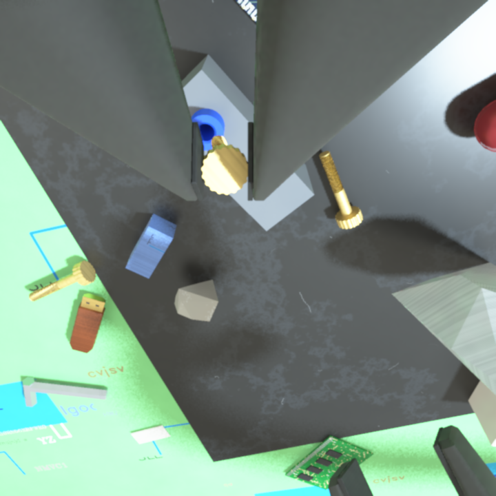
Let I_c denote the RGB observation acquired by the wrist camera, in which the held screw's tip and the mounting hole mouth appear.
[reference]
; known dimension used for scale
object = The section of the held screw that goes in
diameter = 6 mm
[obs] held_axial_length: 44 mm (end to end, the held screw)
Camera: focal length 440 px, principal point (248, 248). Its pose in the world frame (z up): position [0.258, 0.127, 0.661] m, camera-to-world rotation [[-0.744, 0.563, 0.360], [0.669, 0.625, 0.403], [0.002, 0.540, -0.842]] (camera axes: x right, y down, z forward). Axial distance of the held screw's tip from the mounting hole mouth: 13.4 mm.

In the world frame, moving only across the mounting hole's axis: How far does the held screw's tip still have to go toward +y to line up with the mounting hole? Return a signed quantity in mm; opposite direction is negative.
-4
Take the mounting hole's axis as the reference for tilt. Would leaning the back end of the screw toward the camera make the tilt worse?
Yes
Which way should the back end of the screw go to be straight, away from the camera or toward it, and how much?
Away from the camera, 9.5 degrees.
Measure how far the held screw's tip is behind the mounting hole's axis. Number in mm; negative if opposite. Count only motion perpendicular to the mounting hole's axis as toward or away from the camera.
-2
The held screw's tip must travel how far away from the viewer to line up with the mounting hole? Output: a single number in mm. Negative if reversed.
2
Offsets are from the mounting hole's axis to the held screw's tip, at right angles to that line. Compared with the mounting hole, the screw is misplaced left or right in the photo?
Right
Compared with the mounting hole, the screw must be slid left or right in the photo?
Left
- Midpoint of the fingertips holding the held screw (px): (225, 173)
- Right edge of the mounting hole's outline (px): (214, 135)
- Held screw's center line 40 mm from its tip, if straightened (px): (211, 185)
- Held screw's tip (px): (218, 142)
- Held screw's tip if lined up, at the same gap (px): (202, 144)
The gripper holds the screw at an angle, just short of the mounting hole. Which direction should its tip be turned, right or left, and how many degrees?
Right, 4.0 degrees
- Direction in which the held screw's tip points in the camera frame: [-0.11, -0.41, 0.90]
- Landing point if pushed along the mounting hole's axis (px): (220, 131)
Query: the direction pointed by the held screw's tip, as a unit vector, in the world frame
[0.17, 0.03, -0.98]
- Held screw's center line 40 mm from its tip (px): (224, 167)
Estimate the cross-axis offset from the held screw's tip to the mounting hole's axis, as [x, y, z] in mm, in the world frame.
[5.0, -3.7, 0.0]
